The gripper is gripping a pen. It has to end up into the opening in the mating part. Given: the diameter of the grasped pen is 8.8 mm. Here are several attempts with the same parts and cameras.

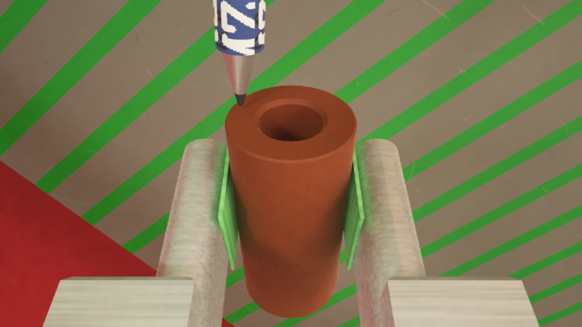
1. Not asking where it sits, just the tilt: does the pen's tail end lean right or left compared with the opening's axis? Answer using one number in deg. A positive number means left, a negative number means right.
-4

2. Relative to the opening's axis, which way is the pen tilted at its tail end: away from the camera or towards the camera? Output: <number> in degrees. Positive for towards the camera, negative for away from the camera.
-3
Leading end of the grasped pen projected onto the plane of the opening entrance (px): [241, 111]

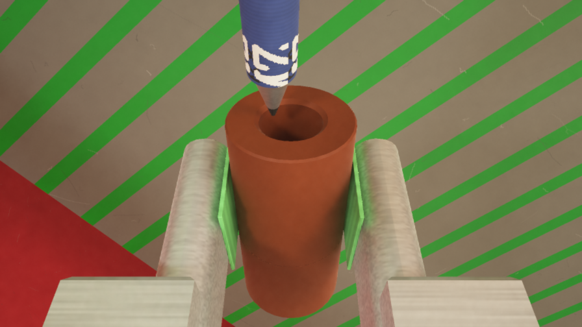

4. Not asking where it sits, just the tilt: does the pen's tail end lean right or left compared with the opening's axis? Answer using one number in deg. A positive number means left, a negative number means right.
0

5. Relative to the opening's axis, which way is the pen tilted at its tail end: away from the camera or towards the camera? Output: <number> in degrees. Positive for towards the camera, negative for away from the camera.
17
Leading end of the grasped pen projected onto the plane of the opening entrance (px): [273, 115]

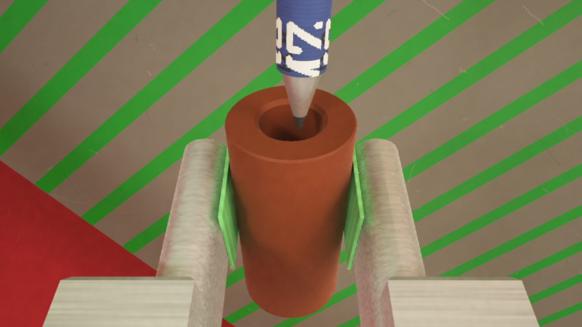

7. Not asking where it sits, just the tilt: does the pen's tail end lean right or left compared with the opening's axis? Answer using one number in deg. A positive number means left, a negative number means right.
-1

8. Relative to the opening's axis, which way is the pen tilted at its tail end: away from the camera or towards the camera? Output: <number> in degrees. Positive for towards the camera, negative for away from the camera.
-5
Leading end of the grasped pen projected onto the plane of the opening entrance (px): [299, 129]

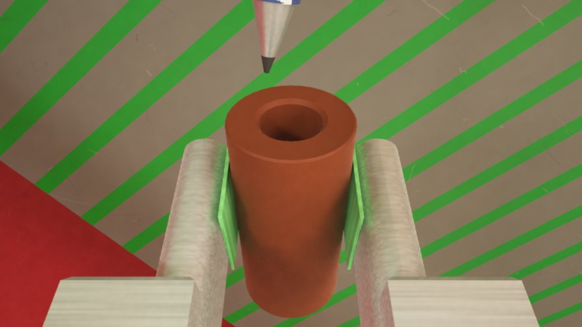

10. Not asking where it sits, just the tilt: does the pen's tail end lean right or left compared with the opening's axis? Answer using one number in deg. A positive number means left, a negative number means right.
-8

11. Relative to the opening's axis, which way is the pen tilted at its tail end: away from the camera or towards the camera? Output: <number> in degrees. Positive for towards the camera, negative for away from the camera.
-13
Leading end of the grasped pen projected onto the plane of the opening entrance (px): [268, 119]

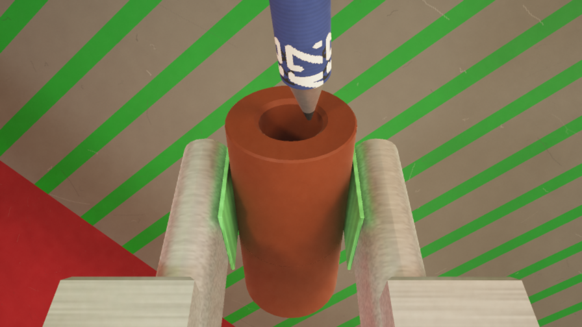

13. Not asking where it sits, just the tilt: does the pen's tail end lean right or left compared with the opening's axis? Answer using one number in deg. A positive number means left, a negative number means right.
5

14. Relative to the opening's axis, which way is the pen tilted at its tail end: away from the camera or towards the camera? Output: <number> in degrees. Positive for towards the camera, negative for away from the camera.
14
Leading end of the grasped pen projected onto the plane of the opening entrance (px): [309, 121]

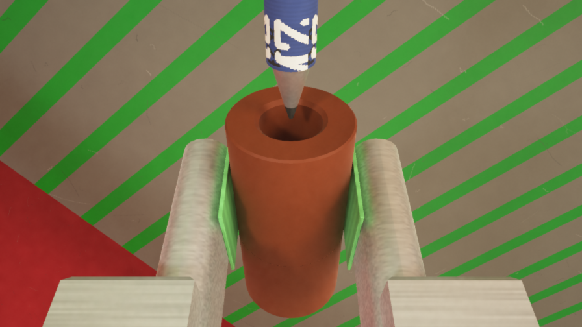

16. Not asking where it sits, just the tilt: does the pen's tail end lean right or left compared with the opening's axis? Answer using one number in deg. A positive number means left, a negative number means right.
0

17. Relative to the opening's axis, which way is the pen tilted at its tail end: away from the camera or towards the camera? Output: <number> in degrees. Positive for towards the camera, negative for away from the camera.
0
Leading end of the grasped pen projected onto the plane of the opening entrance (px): [290, 118]

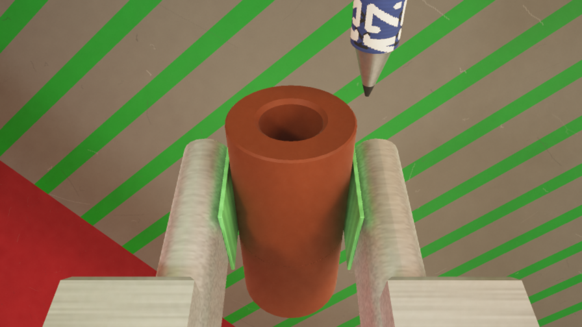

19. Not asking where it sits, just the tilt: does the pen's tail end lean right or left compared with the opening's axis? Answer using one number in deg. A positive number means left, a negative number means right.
1

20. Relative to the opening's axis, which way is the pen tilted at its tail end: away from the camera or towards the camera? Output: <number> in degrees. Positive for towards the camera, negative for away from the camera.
6
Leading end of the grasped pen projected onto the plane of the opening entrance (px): [365, 103]

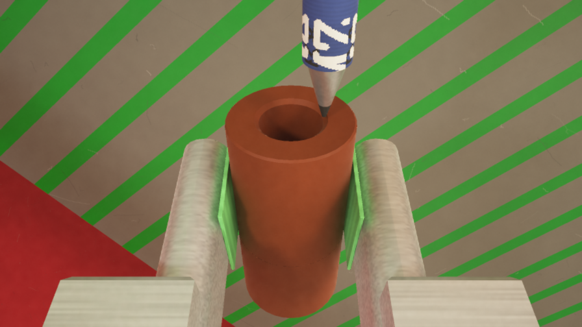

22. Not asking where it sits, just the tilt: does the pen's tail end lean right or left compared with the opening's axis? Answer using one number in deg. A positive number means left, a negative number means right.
1

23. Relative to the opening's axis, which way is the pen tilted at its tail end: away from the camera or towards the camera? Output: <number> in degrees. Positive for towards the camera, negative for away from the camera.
3
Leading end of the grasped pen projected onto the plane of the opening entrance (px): [323, 119]
